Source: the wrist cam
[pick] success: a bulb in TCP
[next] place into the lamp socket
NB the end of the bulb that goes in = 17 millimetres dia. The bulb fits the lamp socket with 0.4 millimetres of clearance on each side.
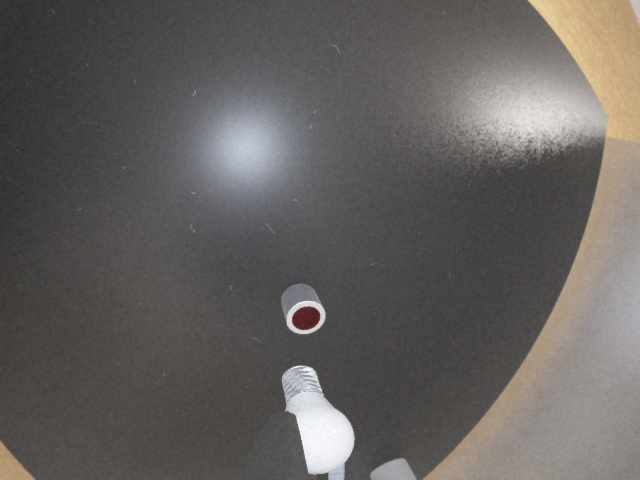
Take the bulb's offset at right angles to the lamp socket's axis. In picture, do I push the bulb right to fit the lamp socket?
Yes

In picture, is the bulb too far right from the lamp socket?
No

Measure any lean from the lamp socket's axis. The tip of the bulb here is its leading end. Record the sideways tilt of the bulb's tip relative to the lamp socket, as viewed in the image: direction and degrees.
Right, 1.7°

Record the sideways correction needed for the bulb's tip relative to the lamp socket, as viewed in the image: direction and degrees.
Left, 1.7°
